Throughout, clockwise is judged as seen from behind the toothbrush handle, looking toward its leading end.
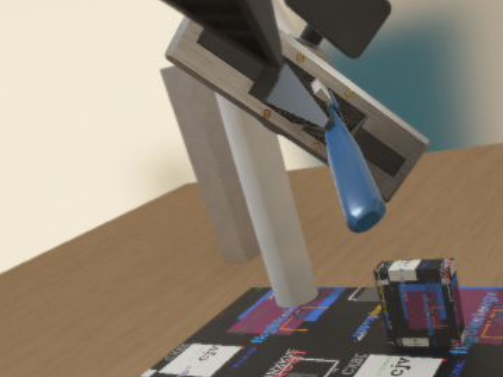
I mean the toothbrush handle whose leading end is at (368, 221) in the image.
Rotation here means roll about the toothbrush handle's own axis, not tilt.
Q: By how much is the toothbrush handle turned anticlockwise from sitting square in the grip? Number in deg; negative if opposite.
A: +14.9
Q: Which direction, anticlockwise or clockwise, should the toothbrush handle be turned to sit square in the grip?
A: clockwise
